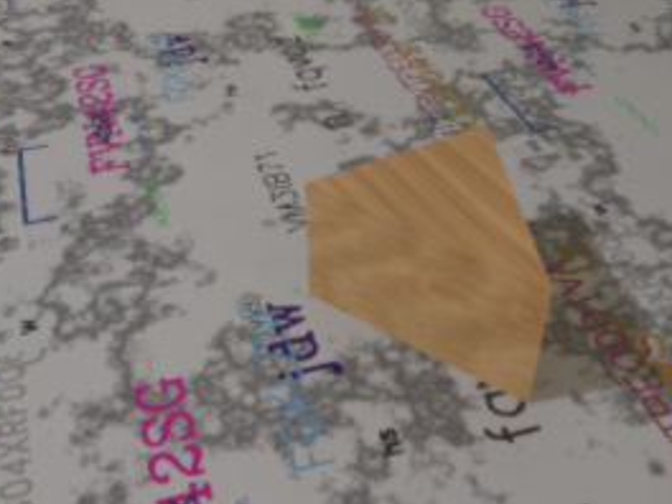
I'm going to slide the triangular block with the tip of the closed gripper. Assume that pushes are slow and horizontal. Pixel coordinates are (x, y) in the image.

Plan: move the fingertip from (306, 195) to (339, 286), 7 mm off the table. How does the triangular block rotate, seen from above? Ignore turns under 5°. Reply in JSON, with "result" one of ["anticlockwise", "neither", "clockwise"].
{"result": "anticlockwise"}
